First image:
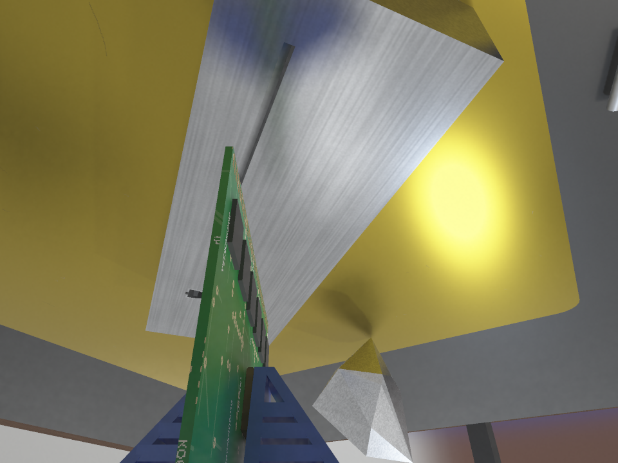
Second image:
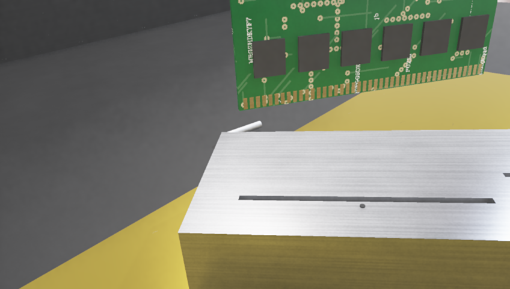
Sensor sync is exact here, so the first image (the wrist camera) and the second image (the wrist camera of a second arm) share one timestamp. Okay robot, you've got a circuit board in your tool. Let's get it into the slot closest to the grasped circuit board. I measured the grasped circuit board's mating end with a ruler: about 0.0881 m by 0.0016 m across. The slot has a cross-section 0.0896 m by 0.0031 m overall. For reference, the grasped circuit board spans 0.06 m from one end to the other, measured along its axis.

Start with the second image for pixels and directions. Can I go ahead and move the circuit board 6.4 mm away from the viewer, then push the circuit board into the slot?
No. That move goes the wrong way. Twist the circuit board 22.2° clockwise, as seen from its rear end. Shift the circuit board 6.4 mm toward the viewer. Then guide it straight in.
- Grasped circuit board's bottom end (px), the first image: (253, 261)
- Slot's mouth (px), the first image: (245, 162)
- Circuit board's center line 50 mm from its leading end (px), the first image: (238, 454)
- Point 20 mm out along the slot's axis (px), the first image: (239, 205)
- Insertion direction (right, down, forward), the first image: [-0.01, -0.79, 0.62]
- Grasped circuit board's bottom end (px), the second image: (368, 90)
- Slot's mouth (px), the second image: (361, 199)
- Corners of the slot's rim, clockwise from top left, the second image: (241, 195), (490, 198), (493, 203), (240, 200)
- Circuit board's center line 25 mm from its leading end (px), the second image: (373, 12)
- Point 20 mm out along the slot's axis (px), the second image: (363, 150)
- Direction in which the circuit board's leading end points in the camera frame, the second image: [0.06, 0.89, 0.45]
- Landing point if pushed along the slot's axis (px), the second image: (362, 189)
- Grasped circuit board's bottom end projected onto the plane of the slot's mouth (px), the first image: (262, 169)
